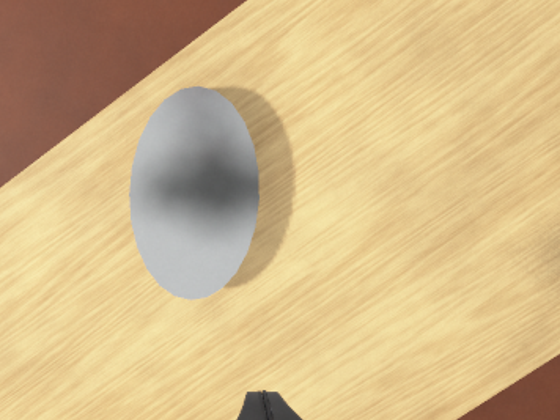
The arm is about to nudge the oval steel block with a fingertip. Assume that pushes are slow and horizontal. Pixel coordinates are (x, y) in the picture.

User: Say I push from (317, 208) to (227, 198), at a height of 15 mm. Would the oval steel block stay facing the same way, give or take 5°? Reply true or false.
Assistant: true

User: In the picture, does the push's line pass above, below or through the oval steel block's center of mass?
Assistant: Through it

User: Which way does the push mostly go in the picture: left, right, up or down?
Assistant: left
